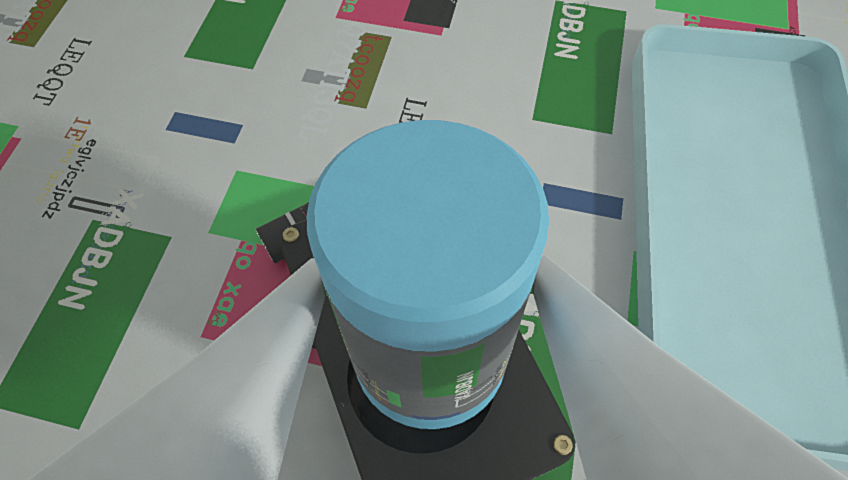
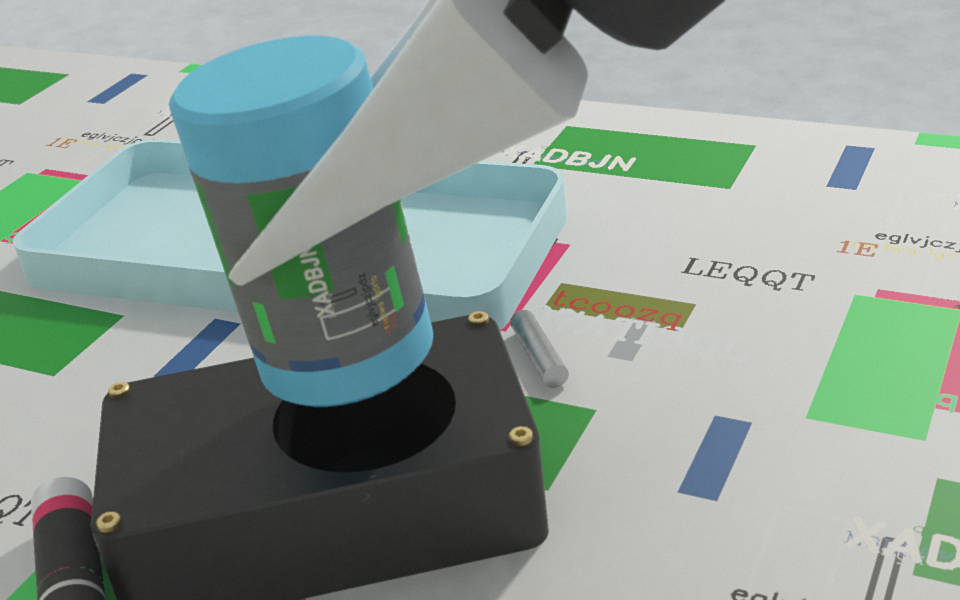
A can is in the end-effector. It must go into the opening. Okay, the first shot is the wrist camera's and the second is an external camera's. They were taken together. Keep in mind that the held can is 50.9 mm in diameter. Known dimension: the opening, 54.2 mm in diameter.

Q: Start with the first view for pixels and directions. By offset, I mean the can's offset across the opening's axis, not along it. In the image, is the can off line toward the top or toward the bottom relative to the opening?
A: Toward the top
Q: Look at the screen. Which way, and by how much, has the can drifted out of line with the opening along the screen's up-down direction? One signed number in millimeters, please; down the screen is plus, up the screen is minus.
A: -3.0 mm
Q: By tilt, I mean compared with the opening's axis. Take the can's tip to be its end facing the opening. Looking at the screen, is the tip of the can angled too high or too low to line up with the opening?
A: Too low
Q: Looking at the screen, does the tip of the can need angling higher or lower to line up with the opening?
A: Higher
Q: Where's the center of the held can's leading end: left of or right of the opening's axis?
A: right
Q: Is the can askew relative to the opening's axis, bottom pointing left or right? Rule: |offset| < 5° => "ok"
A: ok
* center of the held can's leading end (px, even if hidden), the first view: (430, 353)
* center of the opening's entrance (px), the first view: (421, 374)
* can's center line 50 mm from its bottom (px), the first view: (428, 287)
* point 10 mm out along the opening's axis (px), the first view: (421, 367)
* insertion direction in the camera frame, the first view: [0.01, 0.45, 0.89]
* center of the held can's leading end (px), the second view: (348, 356)
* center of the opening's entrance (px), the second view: (364, 411)
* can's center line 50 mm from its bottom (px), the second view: (303, 204)
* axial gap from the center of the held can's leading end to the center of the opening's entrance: 17.6 mm
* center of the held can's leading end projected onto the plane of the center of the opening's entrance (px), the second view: (357, 404)
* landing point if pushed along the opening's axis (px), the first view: (430, 366)
